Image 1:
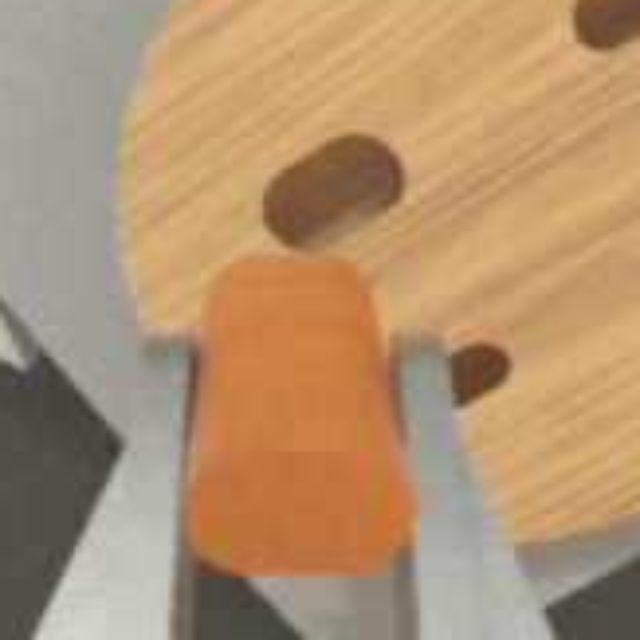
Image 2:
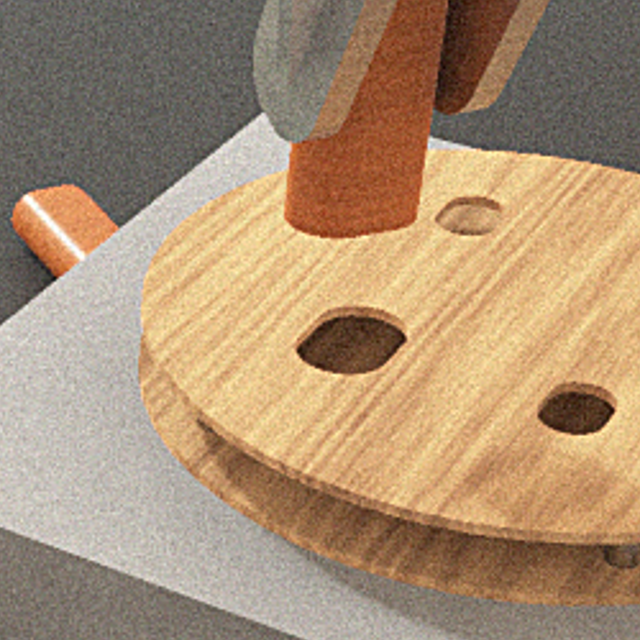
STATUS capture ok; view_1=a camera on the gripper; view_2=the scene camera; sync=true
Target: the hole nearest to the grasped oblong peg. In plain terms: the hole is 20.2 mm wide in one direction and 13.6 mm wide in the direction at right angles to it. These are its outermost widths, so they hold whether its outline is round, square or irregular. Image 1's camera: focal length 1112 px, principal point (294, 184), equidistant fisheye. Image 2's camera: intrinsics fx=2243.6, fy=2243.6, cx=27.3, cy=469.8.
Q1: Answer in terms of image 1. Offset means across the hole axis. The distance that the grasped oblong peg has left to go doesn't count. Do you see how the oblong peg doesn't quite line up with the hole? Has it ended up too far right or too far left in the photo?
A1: It's ended up too far left.
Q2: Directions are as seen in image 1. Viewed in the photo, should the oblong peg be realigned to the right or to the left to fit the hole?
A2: Right
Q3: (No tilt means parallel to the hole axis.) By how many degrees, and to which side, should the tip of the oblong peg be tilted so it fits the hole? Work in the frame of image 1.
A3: 2° to the right
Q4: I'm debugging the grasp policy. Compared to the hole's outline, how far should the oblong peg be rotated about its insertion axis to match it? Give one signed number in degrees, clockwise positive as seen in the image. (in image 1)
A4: -35°
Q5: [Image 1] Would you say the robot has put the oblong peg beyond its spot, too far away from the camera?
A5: Yes
